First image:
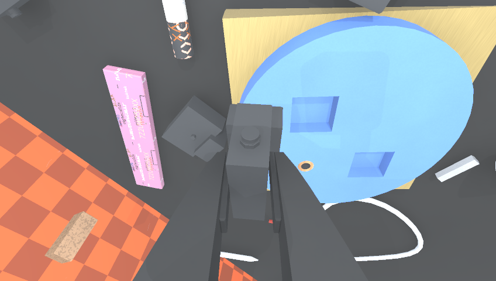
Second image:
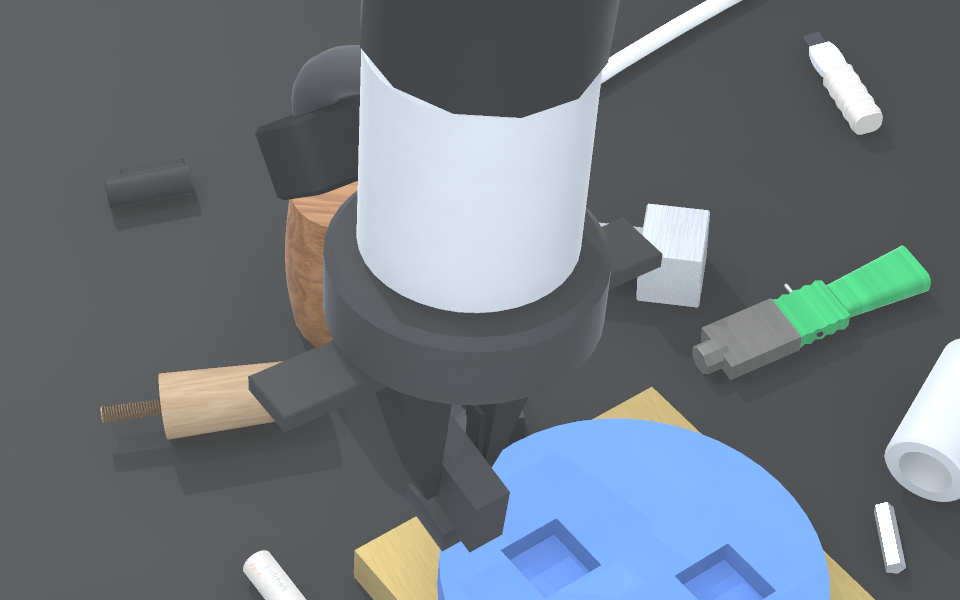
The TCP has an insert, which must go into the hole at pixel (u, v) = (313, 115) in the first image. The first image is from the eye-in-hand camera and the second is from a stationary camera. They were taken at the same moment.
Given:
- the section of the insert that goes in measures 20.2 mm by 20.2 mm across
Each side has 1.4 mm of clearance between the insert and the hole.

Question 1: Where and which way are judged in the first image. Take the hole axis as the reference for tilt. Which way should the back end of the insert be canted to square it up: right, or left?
It should be canted right.
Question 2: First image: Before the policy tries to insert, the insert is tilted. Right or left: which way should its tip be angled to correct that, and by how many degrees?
Left, 6 degrees
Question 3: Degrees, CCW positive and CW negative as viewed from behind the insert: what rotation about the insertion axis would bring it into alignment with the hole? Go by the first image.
3°
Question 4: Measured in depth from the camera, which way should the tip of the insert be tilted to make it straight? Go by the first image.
Away from the camera
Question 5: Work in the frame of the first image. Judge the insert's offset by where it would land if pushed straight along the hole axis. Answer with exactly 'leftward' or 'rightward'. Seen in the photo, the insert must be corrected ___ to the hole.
rightward
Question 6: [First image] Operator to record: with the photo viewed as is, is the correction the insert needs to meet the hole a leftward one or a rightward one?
Rightward
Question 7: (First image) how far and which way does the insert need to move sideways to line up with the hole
26 mm right
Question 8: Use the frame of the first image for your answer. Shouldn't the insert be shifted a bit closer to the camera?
No
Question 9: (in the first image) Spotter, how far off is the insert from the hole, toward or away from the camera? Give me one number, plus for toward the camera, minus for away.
+21 mm
